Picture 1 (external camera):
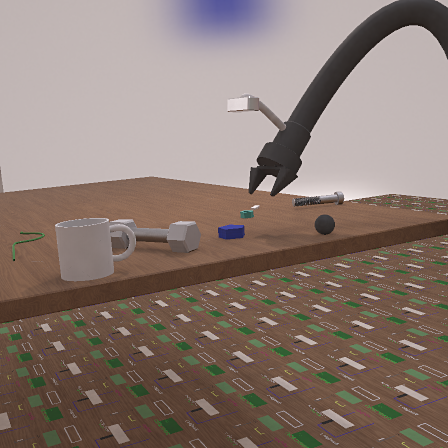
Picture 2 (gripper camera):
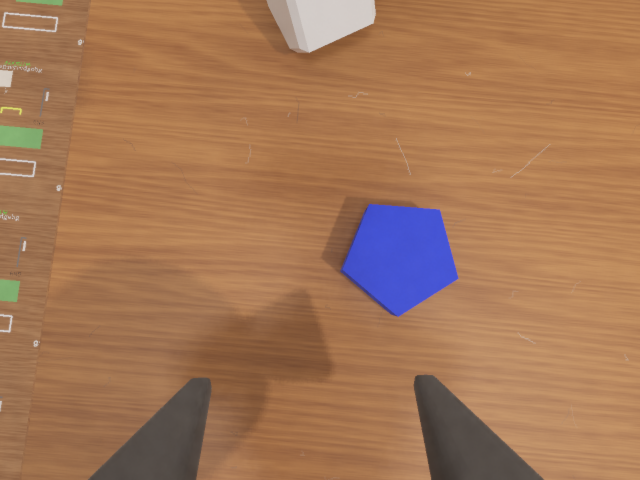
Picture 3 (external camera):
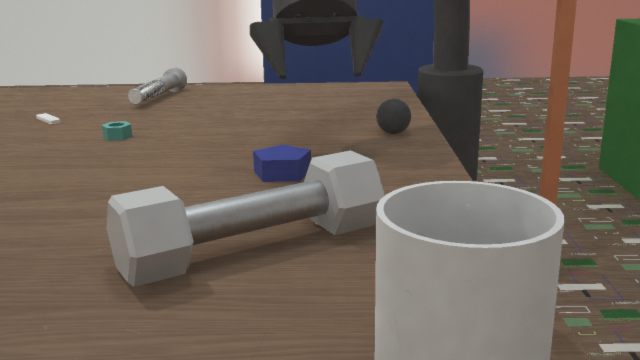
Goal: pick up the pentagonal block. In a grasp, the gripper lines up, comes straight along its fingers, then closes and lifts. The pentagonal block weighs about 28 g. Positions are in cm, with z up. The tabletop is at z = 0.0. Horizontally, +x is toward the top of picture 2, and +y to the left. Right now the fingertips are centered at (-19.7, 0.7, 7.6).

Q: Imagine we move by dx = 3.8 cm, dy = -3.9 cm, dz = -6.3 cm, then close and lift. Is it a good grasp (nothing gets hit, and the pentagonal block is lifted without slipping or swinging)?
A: Yes

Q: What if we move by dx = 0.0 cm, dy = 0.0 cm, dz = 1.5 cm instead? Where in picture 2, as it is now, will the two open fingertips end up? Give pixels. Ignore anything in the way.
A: (198, 395) and (426, 392)

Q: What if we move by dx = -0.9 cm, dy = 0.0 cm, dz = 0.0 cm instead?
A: (210, 414) and (414, 411)
